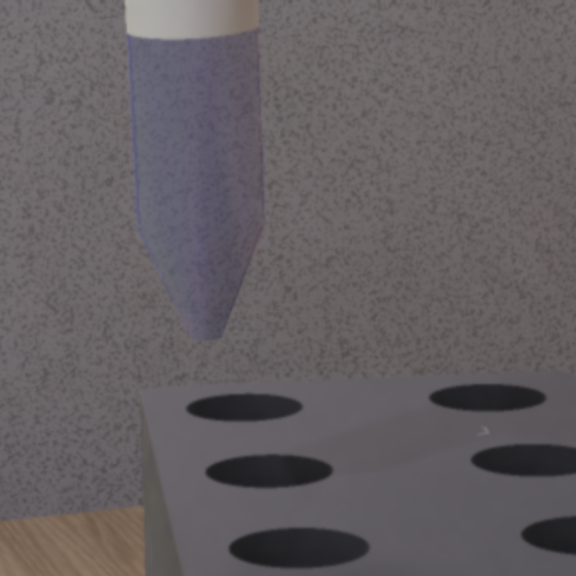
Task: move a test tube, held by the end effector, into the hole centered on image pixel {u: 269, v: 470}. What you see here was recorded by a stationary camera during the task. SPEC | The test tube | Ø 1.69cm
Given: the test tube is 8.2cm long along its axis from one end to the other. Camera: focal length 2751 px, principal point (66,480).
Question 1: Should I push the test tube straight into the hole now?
No. Swing the test tube's tail end 3° away from the camera, pivoting on its tip. Shift the test tube 8.3 mm right and 14.6 mm away from the camera. Then guide it straight in.

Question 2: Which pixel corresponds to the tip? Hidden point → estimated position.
(206,336)

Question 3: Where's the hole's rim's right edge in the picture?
(333,469)

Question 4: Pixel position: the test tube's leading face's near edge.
(205,340)

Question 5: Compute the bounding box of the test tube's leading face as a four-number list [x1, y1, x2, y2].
[190, 332, 221, 340]

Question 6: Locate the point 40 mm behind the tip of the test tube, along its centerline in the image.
(193,36)

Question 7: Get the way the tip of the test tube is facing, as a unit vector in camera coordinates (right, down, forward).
[0.06, 0.95, 0.31]

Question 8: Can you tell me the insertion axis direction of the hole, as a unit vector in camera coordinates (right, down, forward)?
[0.03, 0.96, 0.26]

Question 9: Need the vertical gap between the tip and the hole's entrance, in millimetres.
22.8 mm

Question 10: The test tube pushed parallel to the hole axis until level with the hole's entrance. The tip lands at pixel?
(209,500)

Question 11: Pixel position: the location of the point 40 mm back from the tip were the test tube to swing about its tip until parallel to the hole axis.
(199,34)

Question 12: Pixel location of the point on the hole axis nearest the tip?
(266,312)
